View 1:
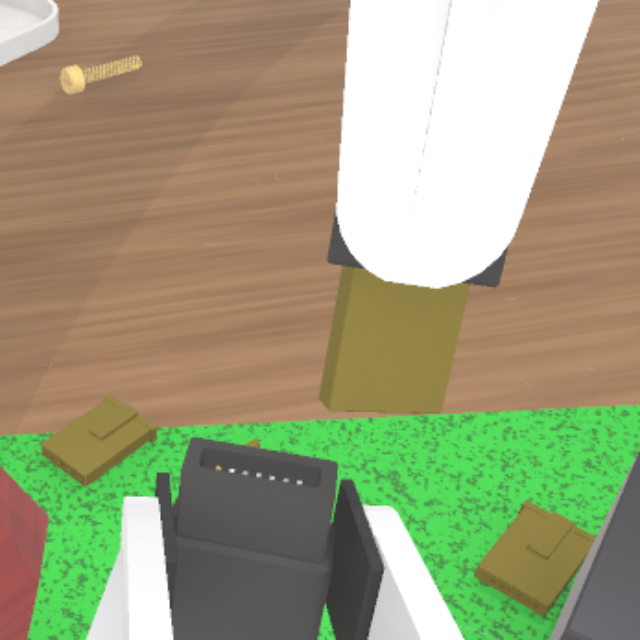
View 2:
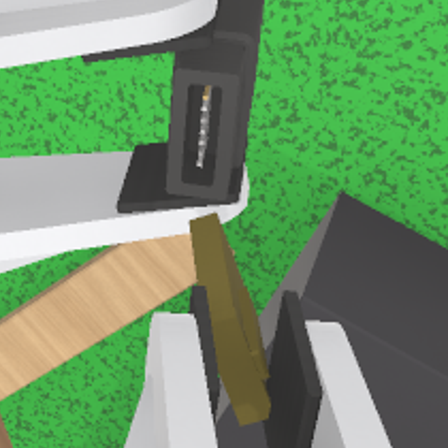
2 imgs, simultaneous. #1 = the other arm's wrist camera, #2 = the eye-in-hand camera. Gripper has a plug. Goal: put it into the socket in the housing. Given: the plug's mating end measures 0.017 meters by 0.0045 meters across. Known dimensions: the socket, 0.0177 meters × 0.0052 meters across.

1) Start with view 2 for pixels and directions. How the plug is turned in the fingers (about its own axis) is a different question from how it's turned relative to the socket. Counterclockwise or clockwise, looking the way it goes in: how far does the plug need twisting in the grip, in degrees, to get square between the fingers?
clockwise, 24 degrees
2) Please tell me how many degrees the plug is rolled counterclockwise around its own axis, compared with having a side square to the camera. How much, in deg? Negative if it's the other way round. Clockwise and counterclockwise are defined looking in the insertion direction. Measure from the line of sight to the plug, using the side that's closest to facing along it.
10
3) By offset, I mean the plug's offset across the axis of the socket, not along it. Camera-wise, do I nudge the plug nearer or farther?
nearer
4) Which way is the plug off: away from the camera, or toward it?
away
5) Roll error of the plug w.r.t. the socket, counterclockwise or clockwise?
Counterclockwise
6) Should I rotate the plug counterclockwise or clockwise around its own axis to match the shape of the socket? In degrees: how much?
Clockwise, 22 degrees
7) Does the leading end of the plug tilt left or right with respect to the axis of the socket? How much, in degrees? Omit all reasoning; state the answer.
Left, 11 degrees
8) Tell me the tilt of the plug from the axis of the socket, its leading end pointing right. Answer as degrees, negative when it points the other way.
-11
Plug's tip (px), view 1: (379, 407)
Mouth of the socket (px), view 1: (260, 466)
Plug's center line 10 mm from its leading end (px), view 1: (392, 341)
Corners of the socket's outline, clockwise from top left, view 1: (203, 446), (322, 467), (319, 488), (197, 466)
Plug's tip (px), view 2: (219, 258)
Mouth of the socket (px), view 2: (201, 136)
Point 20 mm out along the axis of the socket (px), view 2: (185, 202)
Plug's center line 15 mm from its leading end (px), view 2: (229, 319)
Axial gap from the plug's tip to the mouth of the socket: 10.4 mm
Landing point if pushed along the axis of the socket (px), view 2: (225, 222)
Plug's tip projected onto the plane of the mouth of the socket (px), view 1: (366, 465)
